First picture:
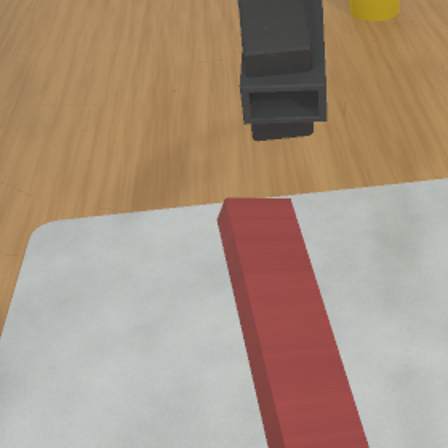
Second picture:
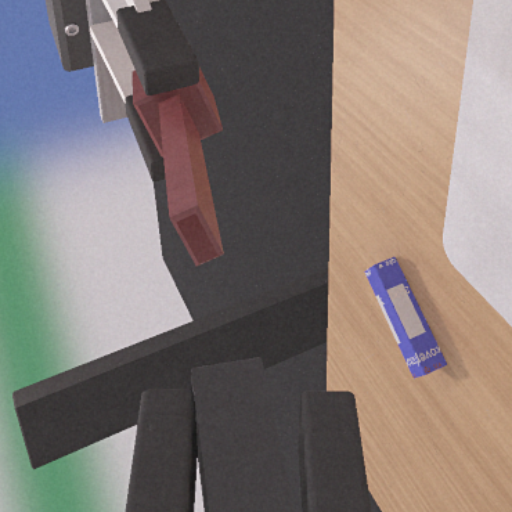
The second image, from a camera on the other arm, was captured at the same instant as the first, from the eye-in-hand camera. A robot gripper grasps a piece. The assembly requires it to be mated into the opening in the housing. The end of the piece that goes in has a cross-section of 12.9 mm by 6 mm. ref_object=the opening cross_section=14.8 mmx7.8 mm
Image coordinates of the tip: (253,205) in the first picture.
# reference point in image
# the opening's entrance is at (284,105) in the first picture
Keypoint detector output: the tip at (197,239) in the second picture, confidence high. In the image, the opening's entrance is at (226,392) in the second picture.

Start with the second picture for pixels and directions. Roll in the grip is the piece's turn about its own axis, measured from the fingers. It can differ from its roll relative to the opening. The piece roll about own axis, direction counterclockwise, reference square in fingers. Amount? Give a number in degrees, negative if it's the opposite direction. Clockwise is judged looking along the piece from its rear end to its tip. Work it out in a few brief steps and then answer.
Across its tip, its midline runs from (187,243) to (207,234)
Square in the fingers, that would run from (186,240) to (208,238)
So it's rolled about 22° clockwise
Answer: -22

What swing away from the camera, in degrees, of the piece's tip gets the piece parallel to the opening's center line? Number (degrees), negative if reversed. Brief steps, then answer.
Tip at (197,239)
50 mm back along its center line: (179,122)
If it were straight, that would be at (172,82)
The difference has a component of 36.5 px away from the camera
At about 2.99 px/mm, that's 36.5 / 2.99 = 12.2 mm
Its rear end leans asin(12.2 / 50) = 14° that way, so its tip points toward the camera
Answer: +14

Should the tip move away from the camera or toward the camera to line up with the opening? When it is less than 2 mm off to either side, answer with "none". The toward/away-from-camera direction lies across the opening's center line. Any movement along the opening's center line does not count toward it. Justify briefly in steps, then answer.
The second picture: tip at (197,239), opening at (226,392)
The first picture: tip at (253,205), opening at (284,105)
Let g be the gap along the axis, d the offset away from the second picture's camera, and s the offset to the right in the second picture
s ≈ -0.7 mm
In the second picture it looks 27.2 mm out along the axis: 0.88 g - 0.48 d = 27.2
In the first picture it looks -5.7 mm across the axis (right is positive): 1.0 d - 0.03 s = -5.7
Solving: g = 27.8 mm, d = -5.7 mm
Answer: Away

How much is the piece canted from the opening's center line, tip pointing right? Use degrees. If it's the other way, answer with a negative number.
0

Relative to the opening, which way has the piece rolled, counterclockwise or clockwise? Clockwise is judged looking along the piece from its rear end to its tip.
Clockwise

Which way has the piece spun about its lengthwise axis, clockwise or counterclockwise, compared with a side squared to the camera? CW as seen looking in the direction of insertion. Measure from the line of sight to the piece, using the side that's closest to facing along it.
Clockwise
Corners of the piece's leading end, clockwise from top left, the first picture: (227,197), (283,198), (277,212), (221,212)
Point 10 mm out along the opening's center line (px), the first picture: (283,139)
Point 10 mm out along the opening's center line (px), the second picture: (217,338)
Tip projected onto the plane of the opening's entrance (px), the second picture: (219,374)
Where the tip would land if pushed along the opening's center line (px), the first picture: (257,102)

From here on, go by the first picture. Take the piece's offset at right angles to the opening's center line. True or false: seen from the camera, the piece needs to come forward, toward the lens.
False

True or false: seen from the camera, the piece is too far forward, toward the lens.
True

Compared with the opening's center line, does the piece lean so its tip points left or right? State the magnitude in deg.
Left, 14°
